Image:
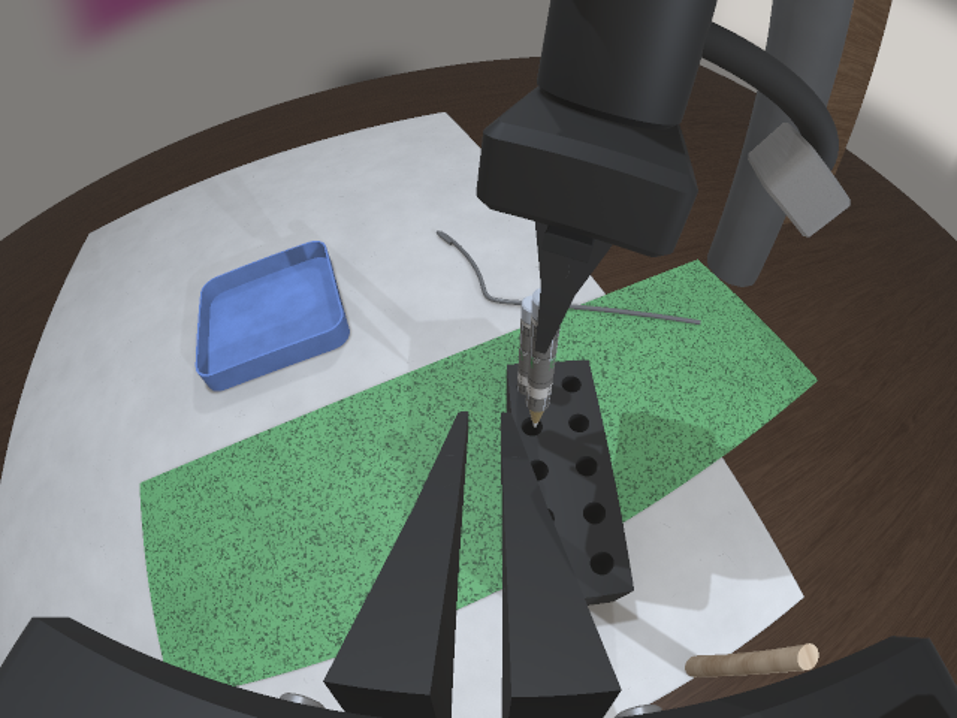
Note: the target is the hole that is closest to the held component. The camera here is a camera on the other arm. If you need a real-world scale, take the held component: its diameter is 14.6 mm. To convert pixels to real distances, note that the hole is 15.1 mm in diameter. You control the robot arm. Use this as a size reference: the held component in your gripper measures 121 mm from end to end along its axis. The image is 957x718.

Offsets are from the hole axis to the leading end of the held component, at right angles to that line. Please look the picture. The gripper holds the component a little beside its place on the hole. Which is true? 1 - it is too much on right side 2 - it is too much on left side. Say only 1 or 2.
1
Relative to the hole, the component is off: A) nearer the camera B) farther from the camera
A
